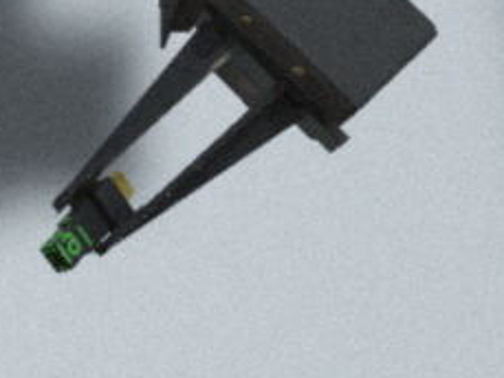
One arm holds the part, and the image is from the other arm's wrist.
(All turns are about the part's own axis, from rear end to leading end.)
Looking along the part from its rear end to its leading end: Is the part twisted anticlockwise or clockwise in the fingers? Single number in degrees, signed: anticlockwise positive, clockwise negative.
+20
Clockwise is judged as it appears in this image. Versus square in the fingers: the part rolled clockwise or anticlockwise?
Clockwise
